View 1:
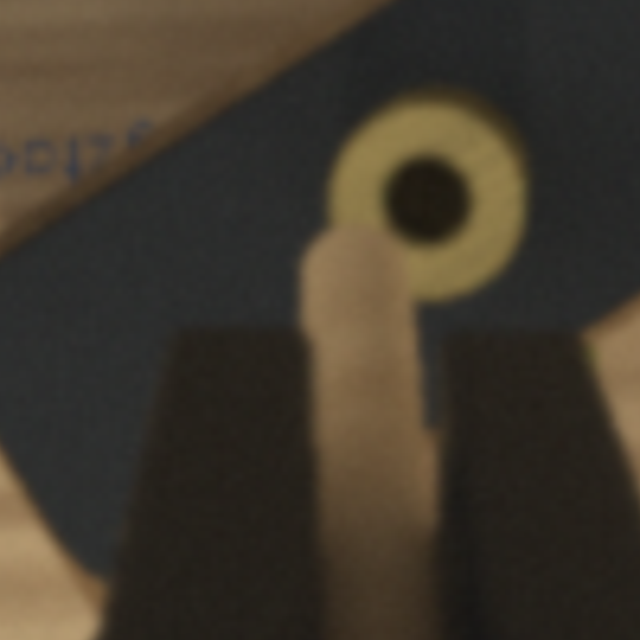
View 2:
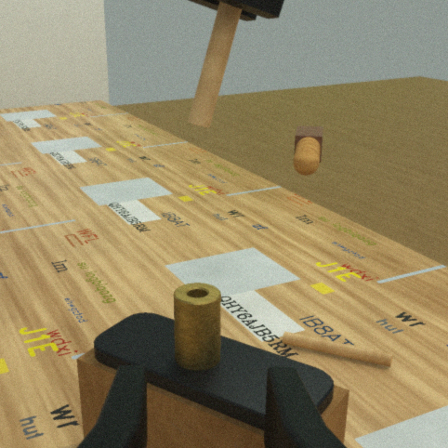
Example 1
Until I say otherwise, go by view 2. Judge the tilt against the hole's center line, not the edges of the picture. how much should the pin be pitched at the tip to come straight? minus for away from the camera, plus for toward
-12°
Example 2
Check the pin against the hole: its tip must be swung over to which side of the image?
Right
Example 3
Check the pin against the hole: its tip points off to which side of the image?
Left
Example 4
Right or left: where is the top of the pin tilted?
right
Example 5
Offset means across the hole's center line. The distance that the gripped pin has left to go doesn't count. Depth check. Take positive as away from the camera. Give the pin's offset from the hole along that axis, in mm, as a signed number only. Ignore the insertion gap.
-1.6
